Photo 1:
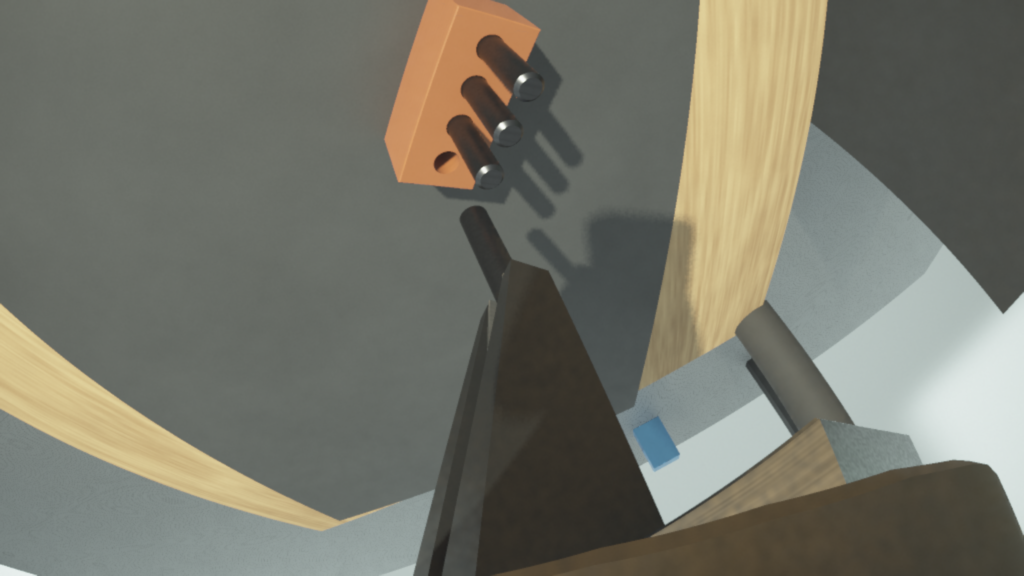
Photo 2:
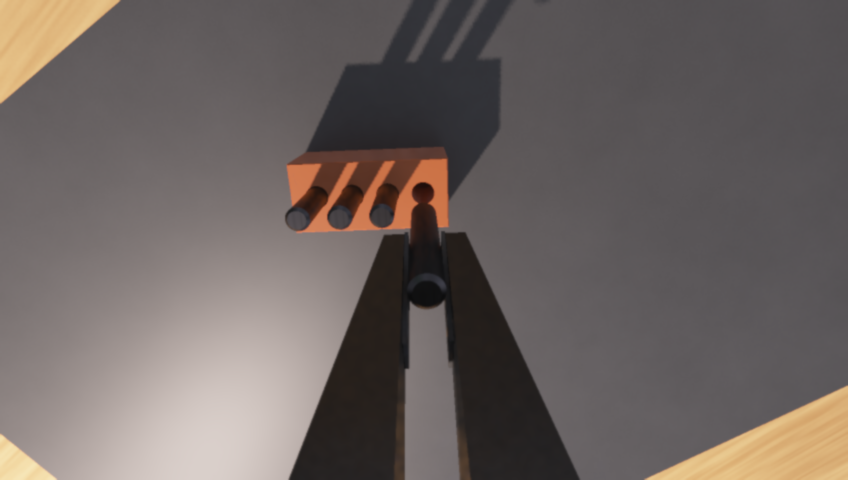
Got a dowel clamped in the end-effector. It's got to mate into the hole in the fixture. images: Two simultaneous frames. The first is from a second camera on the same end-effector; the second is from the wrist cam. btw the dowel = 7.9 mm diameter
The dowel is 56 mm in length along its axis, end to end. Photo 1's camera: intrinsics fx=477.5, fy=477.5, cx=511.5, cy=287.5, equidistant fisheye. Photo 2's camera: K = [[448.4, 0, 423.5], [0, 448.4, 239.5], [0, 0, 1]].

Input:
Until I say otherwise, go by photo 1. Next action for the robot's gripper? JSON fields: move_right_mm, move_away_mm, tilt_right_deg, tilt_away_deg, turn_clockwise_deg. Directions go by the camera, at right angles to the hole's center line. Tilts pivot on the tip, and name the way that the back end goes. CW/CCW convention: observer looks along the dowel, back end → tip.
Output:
{"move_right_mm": 0.0, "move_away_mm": 0.0, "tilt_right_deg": 0, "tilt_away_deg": 0, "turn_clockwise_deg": 0}

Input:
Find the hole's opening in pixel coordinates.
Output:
x=446, y=162

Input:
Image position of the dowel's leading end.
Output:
x=472, y=214

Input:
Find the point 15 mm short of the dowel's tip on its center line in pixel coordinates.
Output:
x=490, y=251

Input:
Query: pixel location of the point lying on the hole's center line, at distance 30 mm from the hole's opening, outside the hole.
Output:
x=475, y=221

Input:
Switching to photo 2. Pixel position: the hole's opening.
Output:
x=423, y=193

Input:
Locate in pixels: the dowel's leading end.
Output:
x=423, y=213

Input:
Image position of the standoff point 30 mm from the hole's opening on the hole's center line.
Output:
x=423, y=216

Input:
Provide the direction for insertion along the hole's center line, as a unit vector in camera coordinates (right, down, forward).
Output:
[-0.01, -0.34, 0.94]

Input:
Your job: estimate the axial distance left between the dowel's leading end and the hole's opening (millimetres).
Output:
27

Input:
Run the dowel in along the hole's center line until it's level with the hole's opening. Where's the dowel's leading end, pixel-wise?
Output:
x=423, y=193

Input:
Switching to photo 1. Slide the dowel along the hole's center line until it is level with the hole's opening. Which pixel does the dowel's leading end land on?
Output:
x=446, y=162
